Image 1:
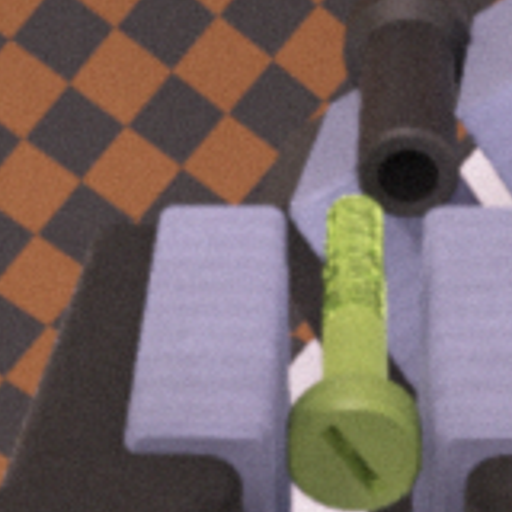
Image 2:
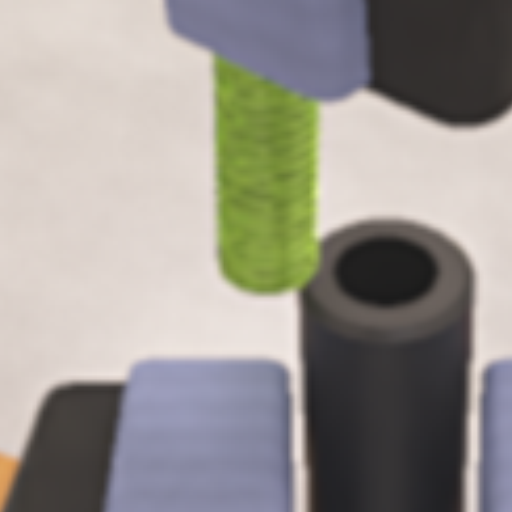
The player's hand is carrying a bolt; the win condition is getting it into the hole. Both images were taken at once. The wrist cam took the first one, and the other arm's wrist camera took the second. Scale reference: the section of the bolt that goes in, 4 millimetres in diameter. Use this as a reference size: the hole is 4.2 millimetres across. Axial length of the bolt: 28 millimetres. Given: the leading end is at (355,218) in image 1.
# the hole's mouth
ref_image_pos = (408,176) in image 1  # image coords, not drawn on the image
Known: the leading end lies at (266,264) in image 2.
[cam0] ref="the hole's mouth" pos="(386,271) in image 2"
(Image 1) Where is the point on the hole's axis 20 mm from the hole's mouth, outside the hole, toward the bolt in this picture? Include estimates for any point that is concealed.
(408,344)

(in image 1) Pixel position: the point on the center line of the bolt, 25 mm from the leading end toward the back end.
(354,433)

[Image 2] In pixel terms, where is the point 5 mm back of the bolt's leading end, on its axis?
(267,164)

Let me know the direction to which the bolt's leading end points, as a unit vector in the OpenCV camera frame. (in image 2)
[-0.04, 0.71, 0.70]

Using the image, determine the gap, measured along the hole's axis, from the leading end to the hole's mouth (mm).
0.7 mm

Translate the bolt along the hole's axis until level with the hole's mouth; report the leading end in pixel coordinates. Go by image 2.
(267,278)

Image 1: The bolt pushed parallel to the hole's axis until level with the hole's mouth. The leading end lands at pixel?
(355,213)

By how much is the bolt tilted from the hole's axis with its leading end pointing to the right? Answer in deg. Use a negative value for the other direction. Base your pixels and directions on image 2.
-2

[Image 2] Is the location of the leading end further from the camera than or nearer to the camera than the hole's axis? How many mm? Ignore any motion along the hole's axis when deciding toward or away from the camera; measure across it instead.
nearer, 0.2 mm
